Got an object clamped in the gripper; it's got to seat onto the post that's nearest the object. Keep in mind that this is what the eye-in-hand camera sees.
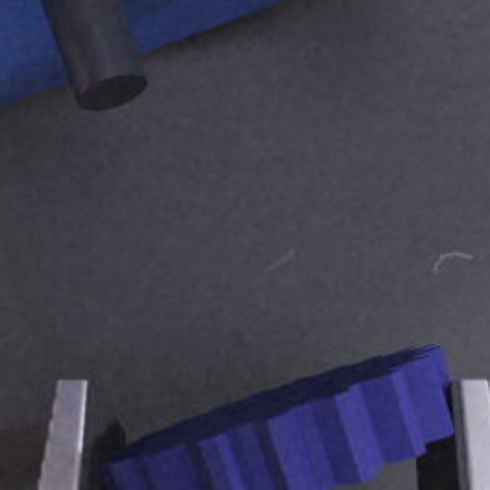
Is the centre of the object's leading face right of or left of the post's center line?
Right
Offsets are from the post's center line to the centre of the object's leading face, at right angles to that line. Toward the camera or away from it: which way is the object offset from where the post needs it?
Toward
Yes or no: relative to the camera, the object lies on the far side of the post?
No
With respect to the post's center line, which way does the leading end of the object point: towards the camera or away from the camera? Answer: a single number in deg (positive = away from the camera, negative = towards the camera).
0
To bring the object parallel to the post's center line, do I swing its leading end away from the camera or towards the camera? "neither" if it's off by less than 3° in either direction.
neither
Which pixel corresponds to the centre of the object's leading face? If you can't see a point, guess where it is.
(264, 401)
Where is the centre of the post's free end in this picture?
(112, 93)
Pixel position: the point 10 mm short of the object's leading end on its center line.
(286, 467)
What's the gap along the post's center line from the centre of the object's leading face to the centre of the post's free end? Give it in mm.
46.0 mm
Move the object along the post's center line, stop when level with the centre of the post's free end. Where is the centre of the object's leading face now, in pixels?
(153, 72)
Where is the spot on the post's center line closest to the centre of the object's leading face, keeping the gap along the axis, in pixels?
(224, 414)
